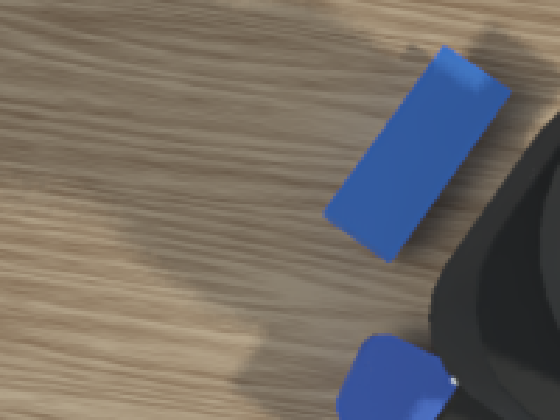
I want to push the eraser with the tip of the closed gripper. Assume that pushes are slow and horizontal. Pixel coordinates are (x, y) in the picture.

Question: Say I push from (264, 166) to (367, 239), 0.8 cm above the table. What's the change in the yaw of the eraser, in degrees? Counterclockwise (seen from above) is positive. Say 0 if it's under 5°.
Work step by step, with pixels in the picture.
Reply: In the picture, it goes mostly right.
The center of mass is at (415, 155).
The push's line passes below the center of mass.
Pushing right, below the center of mass, turns it counterclockwise.
Answer: 37
